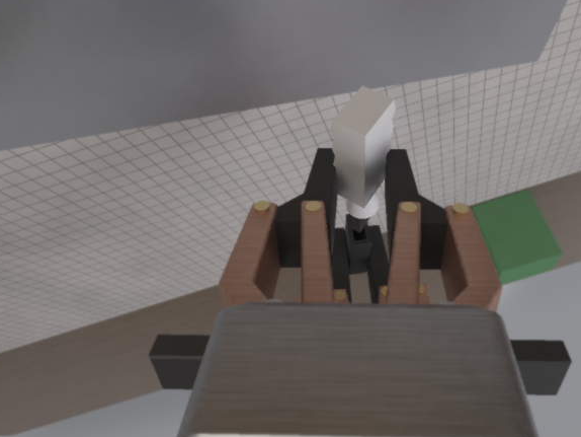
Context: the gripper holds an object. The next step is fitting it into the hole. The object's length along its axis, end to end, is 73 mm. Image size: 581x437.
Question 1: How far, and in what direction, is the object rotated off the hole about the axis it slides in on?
40 degrees clockwise
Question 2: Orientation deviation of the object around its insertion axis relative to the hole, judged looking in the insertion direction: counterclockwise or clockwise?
clockwise
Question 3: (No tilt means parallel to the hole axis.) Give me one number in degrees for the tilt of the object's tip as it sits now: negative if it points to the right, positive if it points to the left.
-3°
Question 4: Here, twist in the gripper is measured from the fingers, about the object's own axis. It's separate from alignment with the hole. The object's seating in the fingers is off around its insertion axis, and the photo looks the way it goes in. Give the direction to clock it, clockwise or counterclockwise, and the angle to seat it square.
counterclockwise, 31°
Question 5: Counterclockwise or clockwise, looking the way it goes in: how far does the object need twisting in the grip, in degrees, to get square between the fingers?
counterclockwise, 31 degrees
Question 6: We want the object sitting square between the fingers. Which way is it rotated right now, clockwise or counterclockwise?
Right now it's rotated clockwise, by 31°.
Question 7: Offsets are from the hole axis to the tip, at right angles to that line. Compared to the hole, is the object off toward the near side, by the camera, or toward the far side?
Toward the near side, 1.6 mm.
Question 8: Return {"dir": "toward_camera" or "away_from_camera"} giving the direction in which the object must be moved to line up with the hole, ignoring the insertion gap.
{"dir": "away_from_camera"}
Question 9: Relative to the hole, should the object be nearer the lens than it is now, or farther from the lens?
Farther
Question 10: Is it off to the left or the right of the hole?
right
